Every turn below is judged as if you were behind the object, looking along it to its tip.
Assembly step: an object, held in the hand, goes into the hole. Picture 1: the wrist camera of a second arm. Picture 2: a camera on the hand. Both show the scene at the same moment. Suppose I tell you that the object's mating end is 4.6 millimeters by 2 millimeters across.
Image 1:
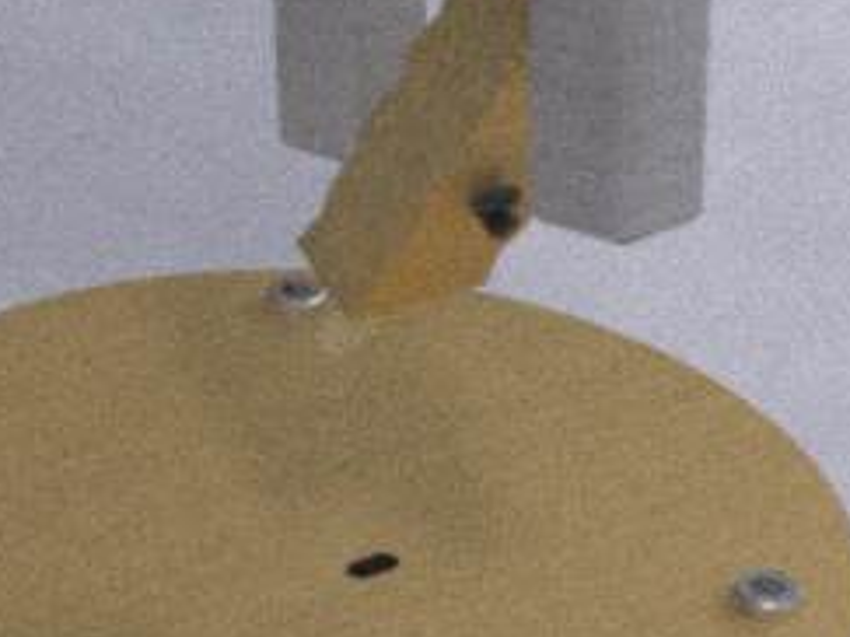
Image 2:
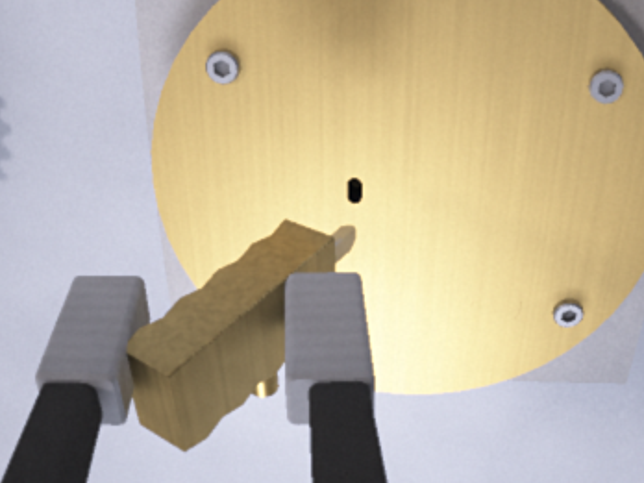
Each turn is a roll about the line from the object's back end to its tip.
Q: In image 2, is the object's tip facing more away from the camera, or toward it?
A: away
